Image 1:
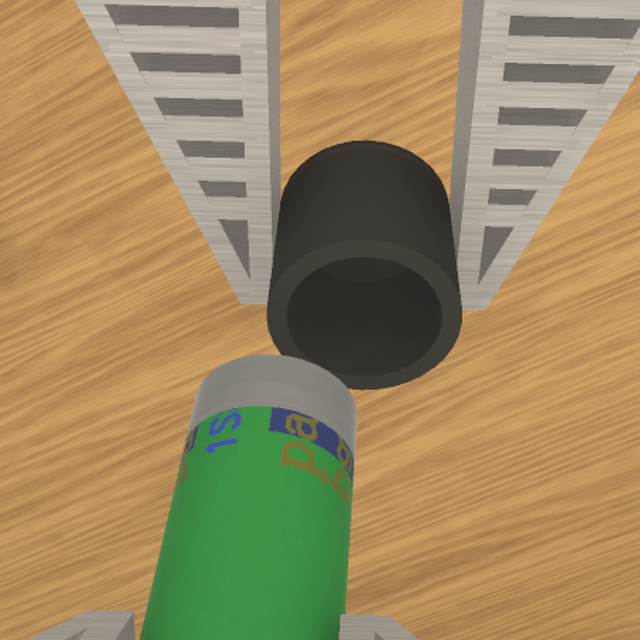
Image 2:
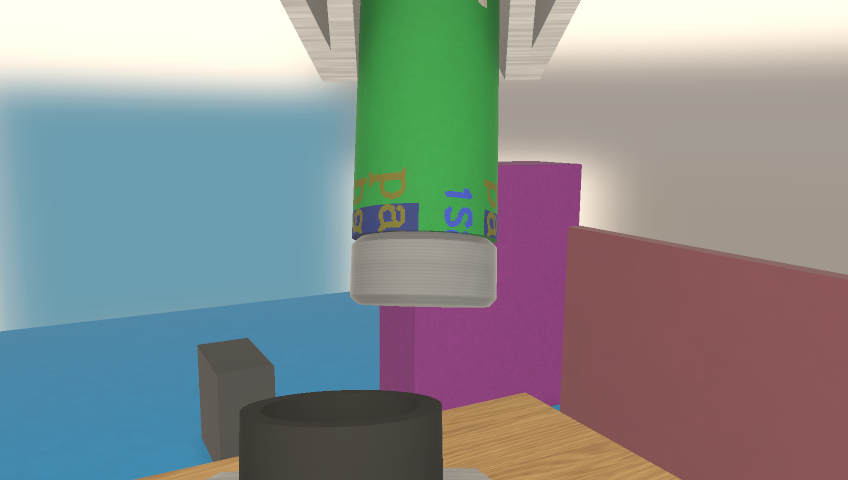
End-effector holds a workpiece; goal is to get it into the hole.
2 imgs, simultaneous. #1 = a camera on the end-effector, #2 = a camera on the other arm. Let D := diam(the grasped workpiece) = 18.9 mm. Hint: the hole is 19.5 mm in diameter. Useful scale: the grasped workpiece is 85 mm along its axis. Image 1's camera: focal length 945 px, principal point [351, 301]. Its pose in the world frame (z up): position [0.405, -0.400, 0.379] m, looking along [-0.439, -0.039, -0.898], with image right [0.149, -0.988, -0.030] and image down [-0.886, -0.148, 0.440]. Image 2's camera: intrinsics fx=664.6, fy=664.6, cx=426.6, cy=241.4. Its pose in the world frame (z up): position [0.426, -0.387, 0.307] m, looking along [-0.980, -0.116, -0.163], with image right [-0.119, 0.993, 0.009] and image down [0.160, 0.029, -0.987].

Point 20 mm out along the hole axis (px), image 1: [363, 438]
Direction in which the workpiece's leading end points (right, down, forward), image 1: [0.05, -0.67, 0.74]
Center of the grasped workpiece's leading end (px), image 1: [277, 405]

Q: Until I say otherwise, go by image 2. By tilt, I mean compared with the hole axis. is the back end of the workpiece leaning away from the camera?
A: yes

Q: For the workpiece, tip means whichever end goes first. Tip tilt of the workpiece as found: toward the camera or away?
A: As found, the tip is tilted 3° toward the camera.
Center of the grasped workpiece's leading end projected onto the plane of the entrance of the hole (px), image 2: [424, 399]
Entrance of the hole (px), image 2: [342, 405]
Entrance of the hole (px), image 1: [364, 319]
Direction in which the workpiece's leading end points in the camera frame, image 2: [-0.02, 0.99, -0.12]

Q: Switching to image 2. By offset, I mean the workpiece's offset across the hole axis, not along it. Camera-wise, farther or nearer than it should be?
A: Farther
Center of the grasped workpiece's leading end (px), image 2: [423, 305]

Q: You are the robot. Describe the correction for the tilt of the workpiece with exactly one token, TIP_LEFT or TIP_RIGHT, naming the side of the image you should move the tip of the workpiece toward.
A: TIP_RIGHT

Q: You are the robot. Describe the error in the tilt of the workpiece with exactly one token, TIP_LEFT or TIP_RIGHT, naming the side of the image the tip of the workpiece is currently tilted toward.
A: TIP_LEFT
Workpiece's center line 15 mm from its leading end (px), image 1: [261, 512]
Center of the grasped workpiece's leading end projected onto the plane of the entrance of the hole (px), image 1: [284, 337]
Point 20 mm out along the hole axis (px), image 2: [341, 243]
